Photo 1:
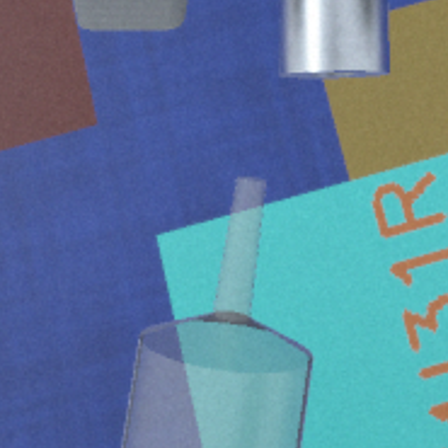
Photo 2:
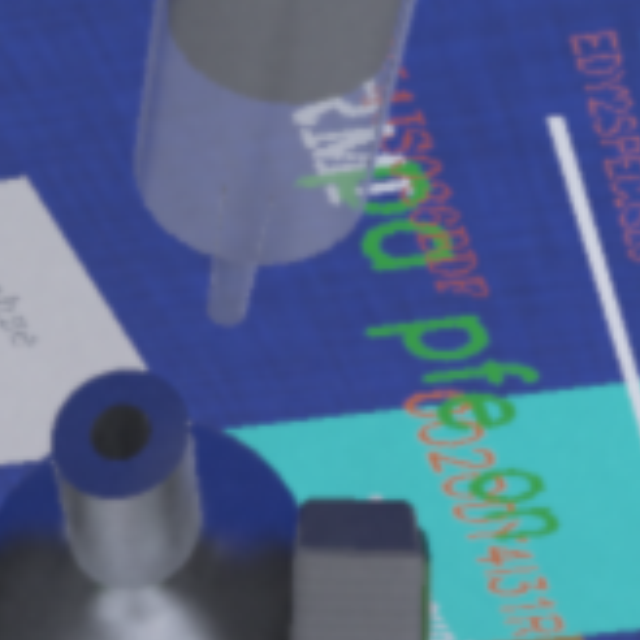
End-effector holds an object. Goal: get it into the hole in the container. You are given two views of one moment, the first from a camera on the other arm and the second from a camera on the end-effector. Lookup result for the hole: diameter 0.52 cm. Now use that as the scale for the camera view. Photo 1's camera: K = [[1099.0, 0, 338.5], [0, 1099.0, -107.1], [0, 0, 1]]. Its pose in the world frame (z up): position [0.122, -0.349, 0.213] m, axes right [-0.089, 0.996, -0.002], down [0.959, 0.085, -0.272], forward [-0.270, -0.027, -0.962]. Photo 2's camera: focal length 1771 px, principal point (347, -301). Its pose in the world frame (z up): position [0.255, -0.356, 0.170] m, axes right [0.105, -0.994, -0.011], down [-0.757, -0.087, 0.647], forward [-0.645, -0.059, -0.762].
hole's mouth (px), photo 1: (334, 74)
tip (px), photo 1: (251, 178)
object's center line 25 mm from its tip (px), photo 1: (215, 422)
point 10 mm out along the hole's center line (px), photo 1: (336, 172)
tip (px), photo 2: (226, 309)
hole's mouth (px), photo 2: (120, 432)
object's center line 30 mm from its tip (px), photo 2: (274, 50)
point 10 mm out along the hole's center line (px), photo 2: (110, 366)
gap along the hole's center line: 10.6 mm
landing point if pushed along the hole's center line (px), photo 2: (231, 380)
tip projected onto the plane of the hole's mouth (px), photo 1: (251, 79)
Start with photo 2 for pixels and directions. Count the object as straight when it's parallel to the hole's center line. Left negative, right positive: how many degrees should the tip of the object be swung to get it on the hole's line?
10°
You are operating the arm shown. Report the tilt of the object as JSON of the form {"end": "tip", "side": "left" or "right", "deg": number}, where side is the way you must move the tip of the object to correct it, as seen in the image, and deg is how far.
{"end": "tip", "side": "right", "deg": 10}
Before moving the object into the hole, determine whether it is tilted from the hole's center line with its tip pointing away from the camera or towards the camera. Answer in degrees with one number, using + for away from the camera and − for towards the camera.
-3
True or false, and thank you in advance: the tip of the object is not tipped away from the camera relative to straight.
True
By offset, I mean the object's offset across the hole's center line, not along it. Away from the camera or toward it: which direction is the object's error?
Away from the camera.
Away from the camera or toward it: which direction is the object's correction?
Toward the camera.
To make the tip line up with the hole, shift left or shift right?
left
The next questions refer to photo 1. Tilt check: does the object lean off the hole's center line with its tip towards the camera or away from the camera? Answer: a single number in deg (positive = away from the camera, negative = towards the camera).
-5
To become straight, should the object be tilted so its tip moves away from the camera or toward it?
It should be tilted so its tip moves away from the camera.
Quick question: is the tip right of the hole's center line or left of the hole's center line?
left
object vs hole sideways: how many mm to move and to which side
8.9 mm, right
